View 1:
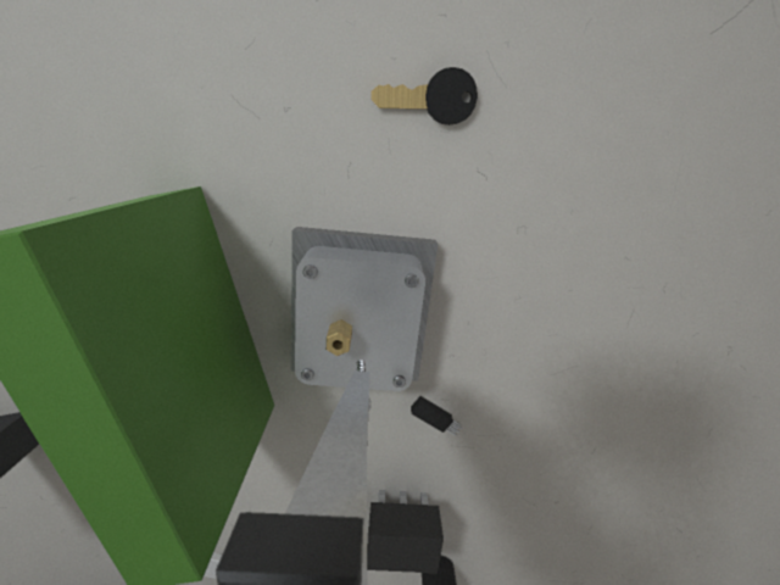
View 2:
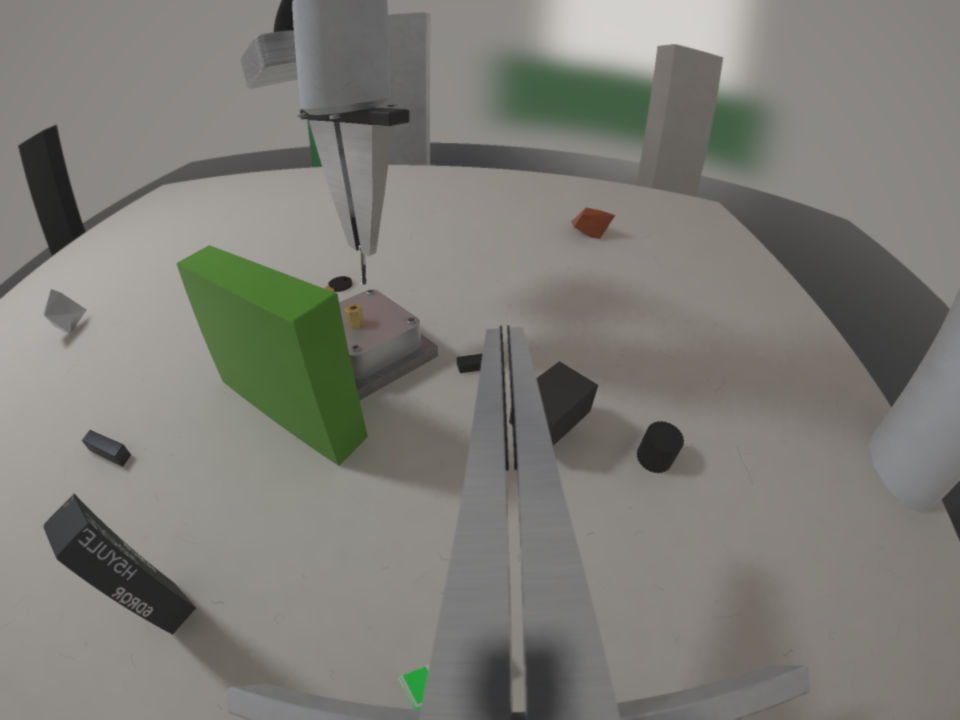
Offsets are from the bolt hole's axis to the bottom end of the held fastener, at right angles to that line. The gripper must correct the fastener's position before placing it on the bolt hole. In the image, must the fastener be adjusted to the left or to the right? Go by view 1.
To the left

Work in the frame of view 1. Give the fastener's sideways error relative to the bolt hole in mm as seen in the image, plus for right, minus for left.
+9 mm
